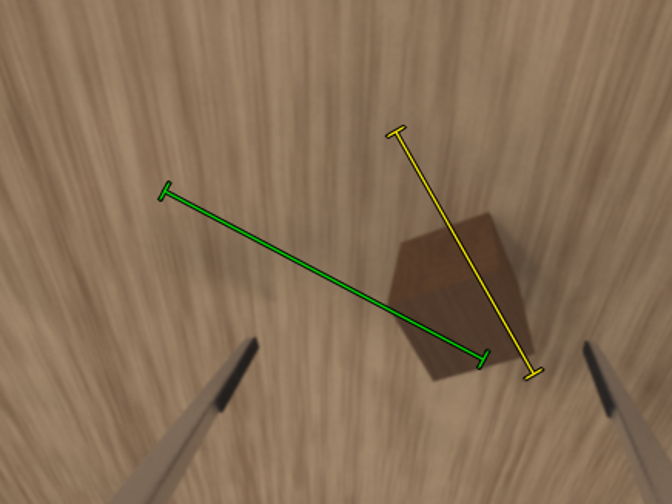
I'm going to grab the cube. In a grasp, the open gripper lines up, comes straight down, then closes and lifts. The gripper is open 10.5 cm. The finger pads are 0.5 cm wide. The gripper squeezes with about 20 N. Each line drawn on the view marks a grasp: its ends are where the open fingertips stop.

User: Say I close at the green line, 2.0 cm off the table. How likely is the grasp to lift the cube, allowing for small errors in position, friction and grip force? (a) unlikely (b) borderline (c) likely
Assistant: a
